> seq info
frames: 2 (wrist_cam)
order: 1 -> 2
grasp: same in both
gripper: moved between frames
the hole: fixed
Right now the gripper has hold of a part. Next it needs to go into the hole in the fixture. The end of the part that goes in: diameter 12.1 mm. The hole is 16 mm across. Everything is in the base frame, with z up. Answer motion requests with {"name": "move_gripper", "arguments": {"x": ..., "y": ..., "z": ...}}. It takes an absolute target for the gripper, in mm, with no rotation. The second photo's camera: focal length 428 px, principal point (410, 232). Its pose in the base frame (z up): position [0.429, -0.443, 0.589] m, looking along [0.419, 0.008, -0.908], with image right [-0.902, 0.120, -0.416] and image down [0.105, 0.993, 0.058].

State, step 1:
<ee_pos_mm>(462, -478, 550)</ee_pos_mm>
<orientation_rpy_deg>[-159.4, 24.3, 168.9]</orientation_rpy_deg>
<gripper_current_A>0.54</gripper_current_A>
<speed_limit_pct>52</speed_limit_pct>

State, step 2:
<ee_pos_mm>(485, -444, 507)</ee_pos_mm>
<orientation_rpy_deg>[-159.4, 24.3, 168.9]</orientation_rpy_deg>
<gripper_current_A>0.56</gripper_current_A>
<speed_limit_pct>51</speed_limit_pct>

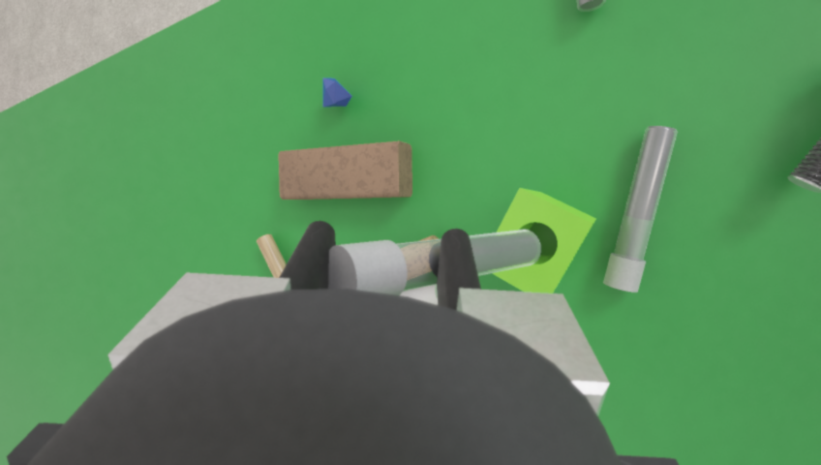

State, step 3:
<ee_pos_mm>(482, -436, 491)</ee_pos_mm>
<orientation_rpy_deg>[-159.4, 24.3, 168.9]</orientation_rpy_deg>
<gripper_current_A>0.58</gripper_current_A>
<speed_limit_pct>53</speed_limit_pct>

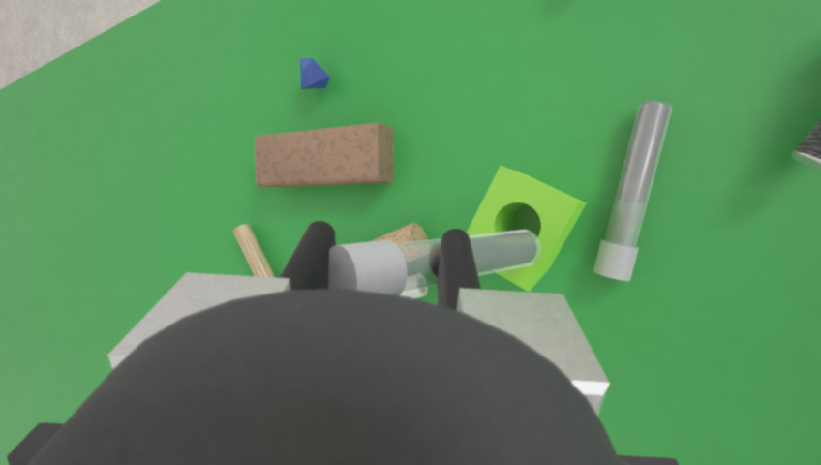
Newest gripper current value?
0.58 A
